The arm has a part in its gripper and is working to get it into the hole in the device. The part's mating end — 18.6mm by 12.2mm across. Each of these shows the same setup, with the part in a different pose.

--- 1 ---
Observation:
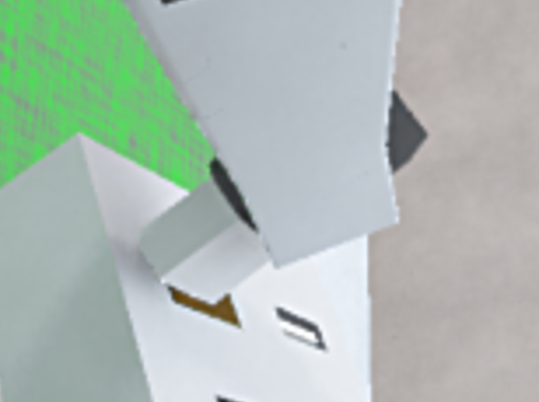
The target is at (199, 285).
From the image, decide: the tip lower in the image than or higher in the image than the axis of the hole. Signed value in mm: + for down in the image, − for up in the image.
-5.6
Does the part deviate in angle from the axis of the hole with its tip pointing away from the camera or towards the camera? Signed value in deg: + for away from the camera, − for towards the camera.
-9.7
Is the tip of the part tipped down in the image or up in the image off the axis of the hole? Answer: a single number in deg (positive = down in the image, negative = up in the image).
3.0
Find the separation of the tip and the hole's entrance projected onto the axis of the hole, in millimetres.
1.7 mm

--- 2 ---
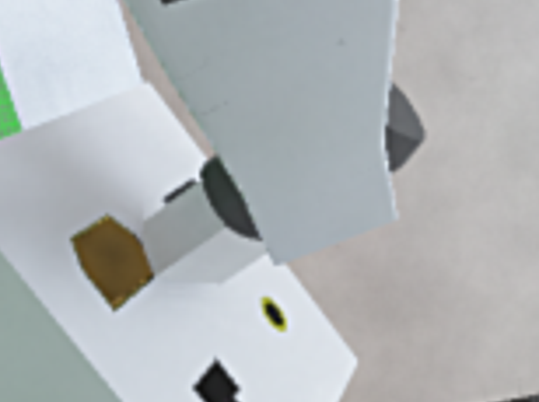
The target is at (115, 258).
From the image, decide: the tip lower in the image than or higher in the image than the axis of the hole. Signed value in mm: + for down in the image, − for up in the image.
5.6
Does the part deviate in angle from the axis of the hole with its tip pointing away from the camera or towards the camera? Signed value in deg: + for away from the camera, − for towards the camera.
3.2
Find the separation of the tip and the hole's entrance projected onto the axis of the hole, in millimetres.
1.7 mm

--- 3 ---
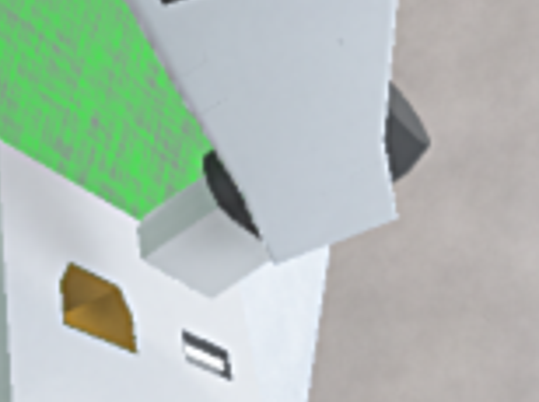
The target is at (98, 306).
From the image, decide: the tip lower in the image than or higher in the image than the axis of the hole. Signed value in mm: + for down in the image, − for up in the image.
-2.7
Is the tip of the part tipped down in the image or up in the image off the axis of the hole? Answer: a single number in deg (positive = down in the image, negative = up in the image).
8.6
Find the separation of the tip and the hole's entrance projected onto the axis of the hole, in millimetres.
17.0 mm

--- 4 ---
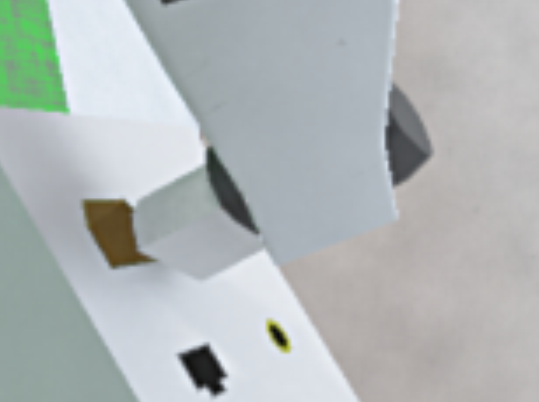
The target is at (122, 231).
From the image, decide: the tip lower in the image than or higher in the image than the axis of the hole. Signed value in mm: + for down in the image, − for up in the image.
5.6
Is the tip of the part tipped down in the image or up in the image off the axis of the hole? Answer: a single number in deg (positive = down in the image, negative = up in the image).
-6.1
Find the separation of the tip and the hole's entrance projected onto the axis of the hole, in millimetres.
5.2 mm
